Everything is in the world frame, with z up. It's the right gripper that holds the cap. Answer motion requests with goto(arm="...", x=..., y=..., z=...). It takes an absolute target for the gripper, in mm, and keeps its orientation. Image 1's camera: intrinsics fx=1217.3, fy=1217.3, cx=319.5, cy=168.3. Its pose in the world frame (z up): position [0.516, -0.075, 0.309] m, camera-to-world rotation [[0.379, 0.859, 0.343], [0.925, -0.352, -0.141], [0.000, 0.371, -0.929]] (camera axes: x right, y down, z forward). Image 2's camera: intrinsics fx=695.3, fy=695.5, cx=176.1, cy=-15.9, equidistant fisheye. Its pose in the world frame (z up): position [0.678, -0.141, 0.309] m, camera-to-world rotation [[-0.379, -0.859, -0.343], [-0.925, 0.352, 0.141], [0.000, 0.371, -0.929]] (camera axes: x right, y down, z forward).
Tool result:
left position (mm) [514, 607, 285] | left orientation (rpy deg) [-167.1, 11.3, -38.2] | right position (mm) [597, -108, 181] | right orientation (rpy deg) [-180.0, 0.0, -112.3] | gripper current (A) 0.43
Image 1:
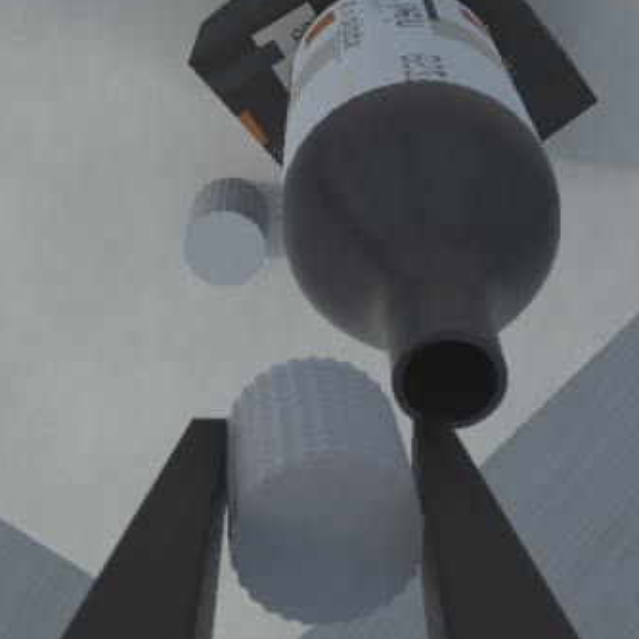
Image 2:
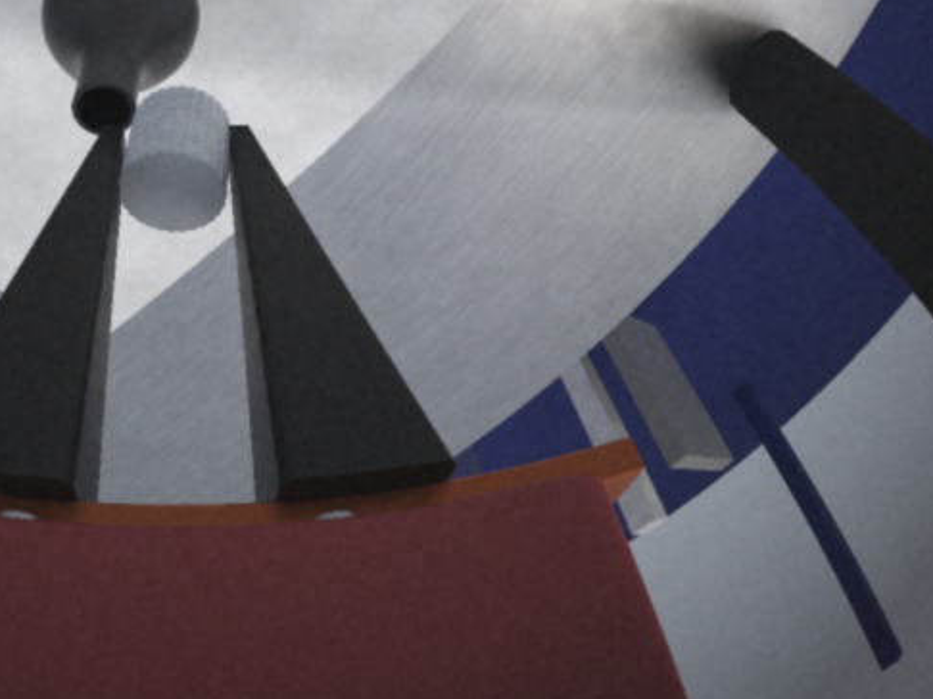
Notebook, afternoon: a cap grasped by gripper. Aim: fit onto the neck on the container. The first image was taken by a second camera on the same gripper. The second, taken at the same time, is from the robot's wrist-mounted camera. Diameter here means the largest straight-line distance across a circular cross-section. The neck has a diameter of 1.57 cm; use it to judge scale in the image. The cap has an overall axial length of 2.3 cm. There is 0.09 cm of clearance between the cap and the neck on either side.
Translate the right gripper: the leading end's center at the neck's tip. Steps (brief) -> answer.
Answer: Now at [597, -108, 181]
Move by [5, 18, -9]
x: 597 + 5 = 602
y: -108 + 18 = -90
z: 181 - 9 = 172
Answer: goto(arm="right", x=602, y=-90, z=172)
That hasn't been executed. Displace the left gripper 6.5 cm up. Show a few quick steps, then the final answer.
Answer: Now at [514, 607, 285]
Move by [0, 0, 65]
x: 514 + 0 = 514
y: 607 + 0 = 607
z: 285 + 65 = 350
Answer: goto(arm="left", x=514, y=607, z=350)
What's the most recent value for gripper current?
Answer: 0.43 A
